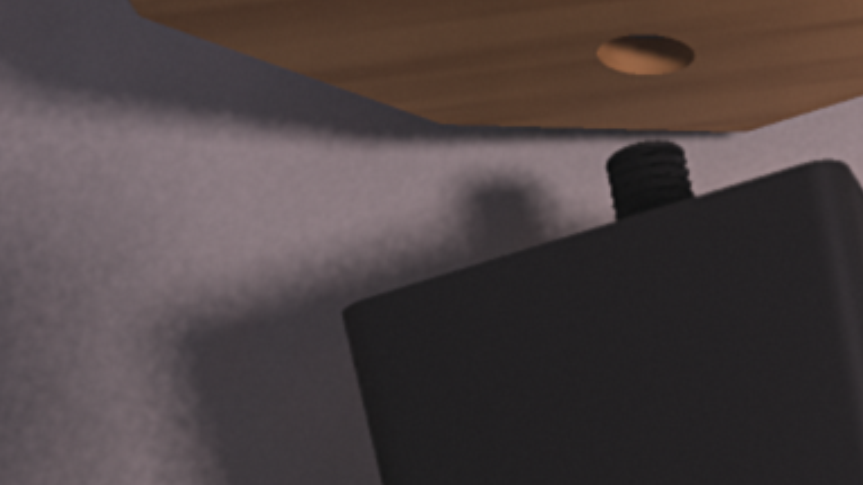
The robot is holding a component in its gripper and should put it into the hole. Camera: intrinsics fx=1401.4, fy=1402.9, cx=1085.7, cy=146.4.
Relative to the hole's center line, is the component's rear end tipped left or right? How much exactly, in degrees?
right, 10°

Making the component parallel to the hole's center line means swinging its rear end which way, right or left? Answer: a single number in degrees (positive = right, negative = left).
-10

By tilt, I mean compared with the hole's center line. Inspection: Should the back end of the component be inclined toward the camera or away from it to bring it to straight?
The back end should be inclined 4° away from the camera.

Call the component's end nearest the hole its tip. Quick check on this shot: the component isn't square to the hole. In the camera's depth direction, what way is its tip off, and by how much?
Away from the camera, 4°

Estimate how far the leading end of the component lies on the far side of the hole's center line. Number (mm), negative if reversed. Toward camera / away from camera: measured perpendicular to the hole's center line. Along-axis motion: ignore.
-0.1

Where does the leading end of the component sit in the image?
[645, 157]

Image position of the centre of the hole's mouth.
[646, 55]

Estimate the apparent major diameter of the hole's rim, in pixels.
97 px

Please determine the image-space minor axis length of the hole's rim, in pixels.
40 px

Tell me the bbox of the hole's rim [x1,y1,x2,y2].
[597, 34, 694, 74]

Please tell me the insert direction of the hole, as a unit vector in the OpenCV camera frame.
[-0.11, -0.93, 0.36]

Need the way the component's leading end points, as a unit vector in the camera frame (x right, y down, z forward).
[-0.29, -0.89, 0.36]

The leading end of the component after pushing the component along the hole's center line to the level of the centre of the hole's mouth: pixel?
[645, 54]

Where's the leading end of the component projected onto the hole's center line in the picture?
[645, 157]

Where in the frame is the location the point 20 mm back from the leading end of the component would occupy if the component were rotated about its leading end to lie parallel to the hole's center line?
[643, 422]
